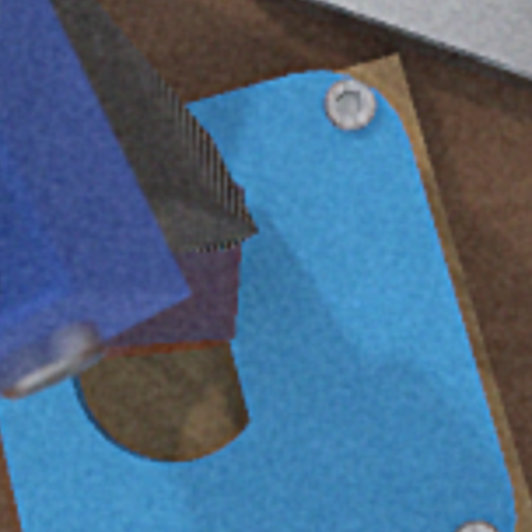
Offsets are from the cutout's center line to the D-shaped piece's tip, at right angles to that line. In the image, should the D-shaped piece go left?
Yes

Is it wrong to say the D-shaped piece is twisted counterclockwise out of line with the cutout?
Yes

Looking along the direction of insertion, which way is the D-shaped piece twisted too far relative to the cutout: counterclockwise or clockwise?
clockwise

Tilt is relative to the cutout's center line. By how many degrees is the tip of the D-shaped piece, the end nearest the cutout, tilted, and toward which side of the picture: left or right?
7° to the right

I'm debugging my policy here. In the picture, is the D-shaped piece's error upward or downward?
Upward

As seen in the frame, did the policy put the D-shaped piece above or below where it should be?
Above
